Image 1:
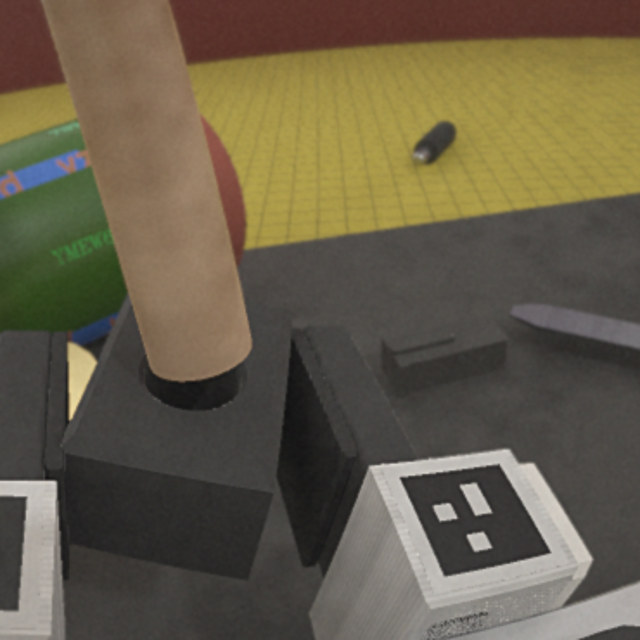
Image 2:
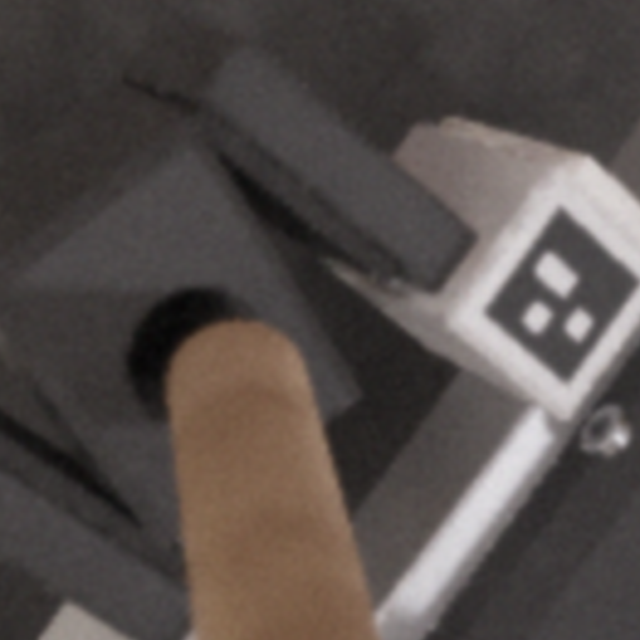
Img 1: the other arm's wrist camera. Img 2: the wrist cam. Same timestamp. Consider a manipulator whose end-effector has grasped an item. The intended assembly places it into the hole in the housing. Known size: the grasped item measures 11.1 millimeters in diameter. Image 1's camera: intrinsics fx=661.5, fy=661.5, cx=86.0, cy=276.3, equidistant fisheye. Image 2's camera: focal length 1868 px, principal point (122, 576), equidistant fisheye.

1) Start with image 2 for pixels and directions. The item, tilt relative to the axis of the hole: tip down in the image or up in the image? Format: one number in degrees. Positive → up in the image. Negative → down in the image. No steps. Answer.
+3.1

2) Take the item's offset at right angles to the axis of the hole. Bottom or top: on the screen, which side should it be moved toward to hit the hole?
top

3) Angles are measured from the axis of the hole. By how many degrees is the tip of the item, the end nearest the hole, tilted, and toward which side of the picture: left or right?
19.4° to the right

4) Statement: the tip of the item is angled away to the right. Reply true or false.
true
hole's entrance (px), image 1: (193, 372)
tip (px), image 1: (200, 352)
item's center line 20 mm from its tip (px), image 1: (153, 170)
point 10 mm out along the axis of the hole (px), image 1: (199, 299)
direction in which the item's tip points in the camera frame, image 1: [0.28, 0.90, 0.33]
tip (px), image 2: (237, 385)
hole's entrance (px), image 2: (194, 355)
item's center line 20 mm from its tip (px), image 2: (258, 496)
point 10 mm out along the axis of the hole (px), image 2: (245, 395)
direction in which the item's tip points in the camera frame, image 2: [-0.02, -0.48, 0.88]
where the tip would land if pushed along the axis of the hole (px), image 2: (213, 367)
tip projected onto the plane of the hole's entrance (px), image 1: (197, 384)
